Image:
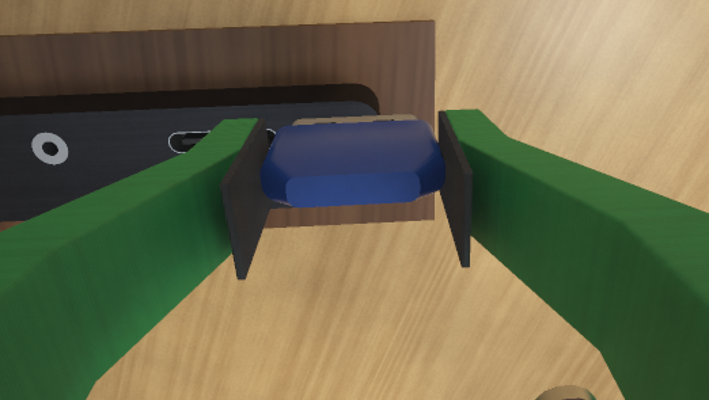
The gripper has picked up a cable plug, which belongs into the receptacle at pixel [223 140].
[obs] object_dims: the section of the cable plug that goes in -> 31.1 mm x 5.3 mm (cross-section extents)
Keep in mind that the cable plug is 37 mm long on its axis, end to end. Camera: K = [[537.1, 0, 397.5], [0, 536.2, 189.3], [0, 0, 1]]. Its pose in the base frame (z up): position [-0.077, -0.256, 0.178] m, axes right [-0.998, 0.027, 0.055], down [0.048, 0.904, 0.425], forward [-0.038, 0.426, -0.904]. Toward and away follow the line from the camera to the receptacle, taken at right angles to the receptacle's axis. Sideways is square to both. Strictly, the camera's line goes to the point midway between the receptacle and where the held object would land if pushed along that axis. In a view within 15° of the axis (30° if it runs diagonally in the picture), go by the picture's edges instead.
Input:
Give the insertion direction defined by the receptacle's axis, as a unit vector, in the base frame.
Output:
[0.00, 0.00, -1.00]
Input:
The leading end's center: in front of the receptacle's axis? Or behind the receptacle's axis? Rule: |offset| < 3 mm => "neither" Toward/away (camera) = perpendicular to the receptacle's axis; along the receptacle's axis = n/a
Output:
In front
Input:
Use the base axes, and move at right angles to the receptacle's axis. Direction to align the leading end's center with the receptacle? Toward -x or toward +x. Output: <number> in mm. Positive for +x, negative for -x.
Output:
40.4
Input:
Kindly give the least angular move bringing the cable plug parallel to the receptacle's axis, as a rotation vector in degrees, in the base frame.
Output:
[0, 0, 0]
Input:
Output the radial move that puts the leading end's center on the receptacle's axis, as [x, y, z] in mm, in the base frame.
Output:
[40.4, 11.9, 0.0]
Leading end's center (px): (355,126)
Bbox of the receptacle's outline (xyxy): [168, 129, 277, 152]
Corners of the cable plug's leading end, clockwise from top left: (291,119), (417,113), (417,134), (294,139)
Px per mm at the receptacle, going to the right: 3.5
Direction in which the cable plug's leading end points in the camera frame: [-0.06, -0.42, 0.90]
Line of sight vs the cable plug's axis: 18°
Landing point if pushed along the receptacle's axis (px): (357,96)
